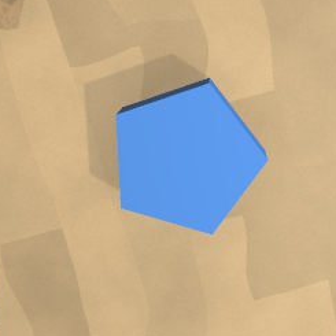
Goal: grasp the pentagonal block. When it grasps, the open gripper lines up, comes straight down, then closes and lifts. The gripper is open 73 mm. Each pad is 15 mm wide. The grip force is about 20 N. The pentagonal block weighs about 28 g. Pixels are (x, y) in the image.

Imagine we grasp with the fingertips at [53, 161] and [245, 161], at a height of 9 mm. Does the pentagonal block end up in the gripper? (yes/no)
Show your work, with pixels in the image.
Way in: a finger hits the pentagonal block at [246, 144].
Answer: no
